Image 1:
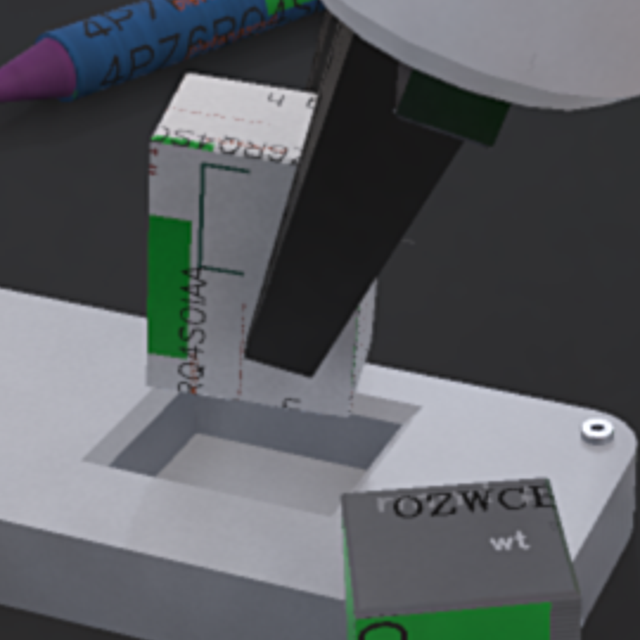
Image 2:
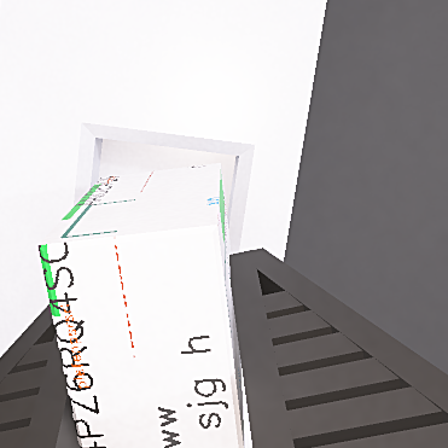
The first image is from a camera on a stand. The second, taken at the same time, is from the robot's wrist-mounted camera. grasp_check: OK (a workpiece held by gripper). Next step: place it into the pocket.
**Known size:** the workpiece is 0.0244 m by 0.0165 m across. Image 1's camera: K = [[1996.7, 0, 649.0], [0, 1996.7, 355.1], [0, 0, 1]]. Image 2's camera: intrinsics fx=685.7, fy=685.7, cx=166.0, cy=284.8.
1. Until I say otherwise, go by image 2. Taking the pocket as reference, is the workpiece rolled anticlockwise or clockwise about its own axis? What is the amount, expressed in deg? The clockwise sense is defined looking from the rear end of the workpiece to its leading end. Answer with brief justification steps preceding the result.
Across its leading end, its midline runs from (119, 260) to (227, 248)
Matched to the pocket, that would run from (118, 247) to (227, 262)
So it's rolled about 15° anticlockwise
Final answer: Anticlockwise, 15°

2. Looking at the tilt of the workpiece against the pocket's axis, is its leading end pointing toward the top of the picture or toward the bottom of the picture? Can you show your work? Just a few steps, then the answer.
Leading end at (172, 254)
30 mm back along its center line: (150, 340)
If it were straight, that would be at (161, 306)
The difference has a component of 34.7 px toward the bottom of the picture
At about 9.61 px/mm, that's 34.7 / 9.61 = 3.6 mm
Its rear end leans asin(3.6 / 30) = 7° that way, so its leading end points toward the top of the picture
Final answer: Up

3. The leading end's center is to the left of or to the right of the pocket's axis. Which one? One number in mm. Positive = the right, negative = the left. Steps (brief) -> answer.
Leading end at (172, 254), pocket at (154, 245)
Gap along the axis ≈ 7.9 mm
Pushed straight in, it lands at (174, 245)
Its miss has a component of 20.3 px to the right
Scale that way ≈ 6.5 px/mm
Offset = 20.3 / 6.5 = 3.1 mm
Final answer: +3.1

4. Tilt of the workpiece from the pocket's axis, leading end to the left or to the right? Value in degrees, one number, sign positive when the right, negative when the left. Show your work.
Leading end at (172, 254)
30 mm back along its center line: (150, 340)
If it were straight, that would be at (161, 306)
The difference has a component of 11.4 px to the left
At about 9.95 px/mm, that's 11.4 / 9.95 = 1.1 mm
Its rear end leans asin(1.1 / 30) = 2° that way, so its leading end points to the right
Final answer: +2

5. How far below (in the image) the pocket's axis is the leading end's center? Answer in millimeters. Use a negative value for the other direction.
0.0

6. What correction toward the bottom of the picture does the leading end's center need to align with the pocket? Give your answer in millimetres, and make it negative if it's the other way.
0.0

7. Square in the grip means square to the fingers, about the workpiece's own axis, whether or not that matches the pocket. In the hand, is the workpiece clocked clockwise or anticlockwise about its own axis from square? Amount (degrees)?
Clockwise, 7°
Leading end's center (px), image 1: (261, 365)
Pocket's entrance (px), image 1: (256, 432)
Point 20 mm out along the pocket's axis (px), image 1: (246, 292)
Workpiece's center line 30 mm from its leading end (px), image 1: (273, 154)
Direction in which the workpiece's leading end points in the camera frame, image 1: [-0.16, 0.81, 0.56]
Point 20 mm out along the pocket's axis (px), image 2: (144, 270)
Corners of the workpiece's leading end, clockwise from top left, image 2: (105, 180), (217, 166), (236, 325), (131, 335)
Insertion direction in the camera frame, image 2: [0.05, -0.22, 0.98]
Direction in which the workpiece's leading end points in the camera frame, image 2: [0.08, -0.33, 0.94]
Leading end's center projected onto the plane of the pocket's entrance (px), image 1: (265, 419)
